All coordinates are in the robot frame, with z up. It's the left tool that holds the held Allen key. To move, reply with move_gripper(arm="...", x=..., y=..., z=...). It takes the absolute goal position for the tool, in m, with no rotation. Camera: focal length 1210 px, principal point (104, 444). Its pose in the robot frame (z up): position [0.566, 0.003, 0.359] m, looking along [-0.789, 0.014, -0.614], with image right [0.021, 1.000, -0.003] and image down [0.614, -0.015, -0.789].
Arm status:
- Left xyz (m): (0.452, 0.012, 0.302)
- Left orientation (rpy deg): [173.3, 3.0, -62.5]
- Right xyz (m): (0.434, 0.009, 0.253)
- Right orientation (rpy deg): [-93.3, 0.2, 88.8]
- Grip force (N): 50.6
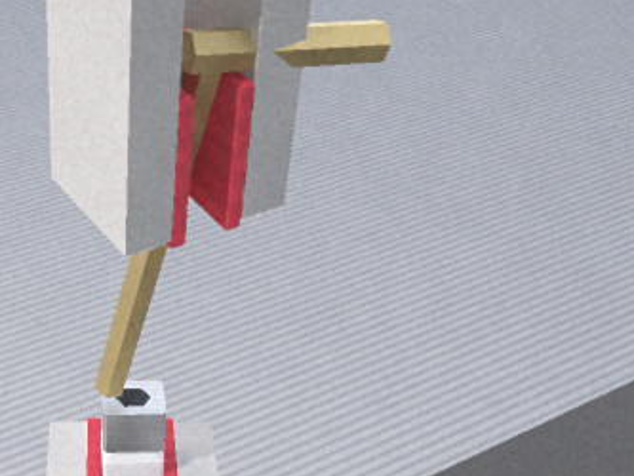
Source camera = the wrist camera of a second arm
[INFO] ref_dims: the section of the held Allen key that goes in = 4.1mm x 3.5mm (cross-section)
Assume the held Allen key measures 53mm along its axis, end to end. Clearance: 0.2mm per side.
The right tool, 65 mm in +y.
move_gripper(arm="right", x=0.434, y=0.074, z=0.253)
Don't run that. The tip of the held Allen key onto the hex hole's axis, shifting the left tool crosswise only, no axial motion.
move_gripper(arm="left", x=0.452, y=0.015, z=0.302)
